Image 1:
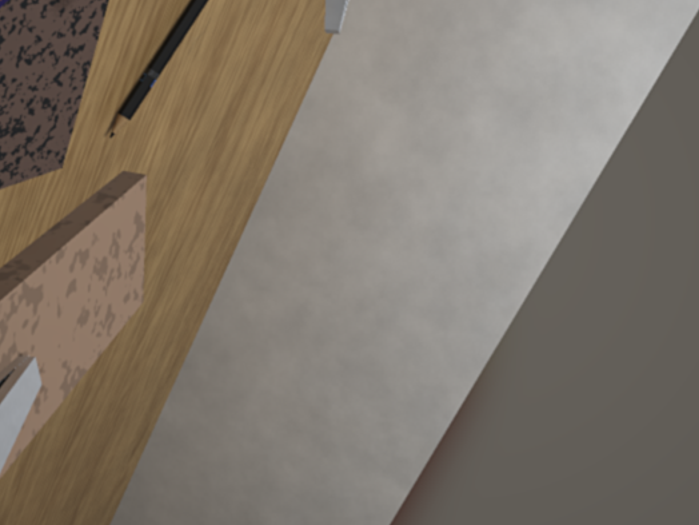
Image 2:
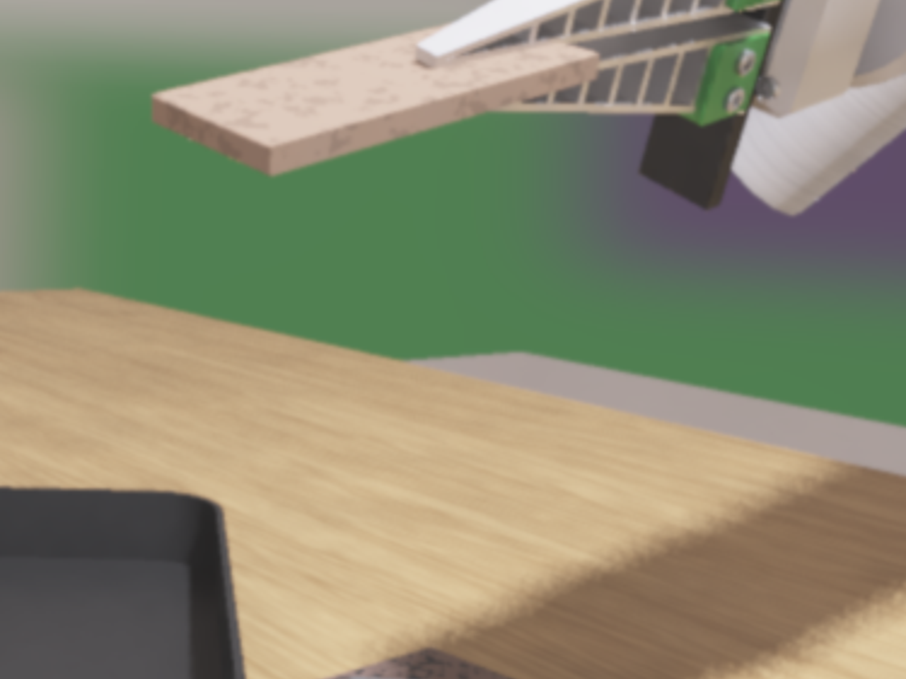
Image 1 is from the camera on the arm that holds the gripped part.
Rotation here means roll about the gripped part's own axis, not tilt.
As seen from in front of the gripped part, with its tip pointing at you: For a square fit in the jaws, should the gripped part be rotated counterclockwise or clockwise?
Clockwise
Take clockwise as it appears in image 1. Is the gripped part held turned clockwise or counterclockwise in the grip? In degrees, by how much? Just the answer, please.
Clockwise, 9 degrees
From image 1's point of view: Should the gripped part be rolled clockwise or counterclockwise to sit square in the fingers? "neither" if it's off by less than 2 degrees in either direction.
Counterclockwise
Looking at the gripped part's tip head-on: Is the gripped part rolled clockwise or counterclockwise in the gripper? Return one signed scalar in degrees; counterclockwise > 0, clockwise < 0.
9
